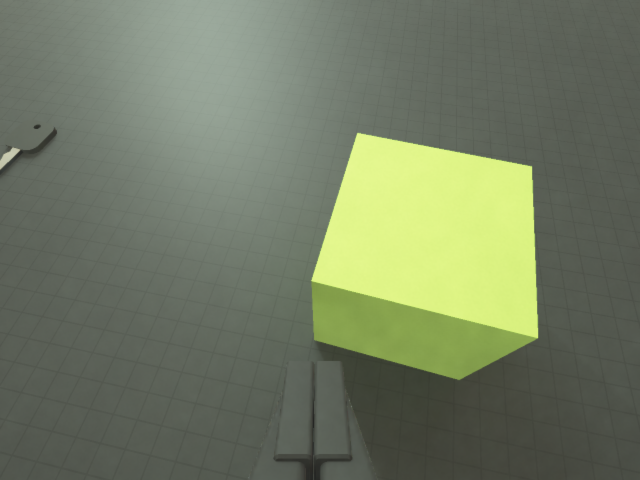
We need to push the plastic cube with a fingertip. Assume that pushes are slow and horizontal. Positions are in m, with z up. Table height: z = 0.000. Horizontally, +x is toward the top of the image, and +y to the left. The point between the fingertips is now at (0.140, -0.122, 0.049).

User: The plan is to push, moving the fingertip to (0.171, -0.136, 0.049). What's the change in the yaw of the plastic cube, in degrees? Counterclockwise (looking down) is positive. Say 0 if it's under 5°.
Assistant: -7
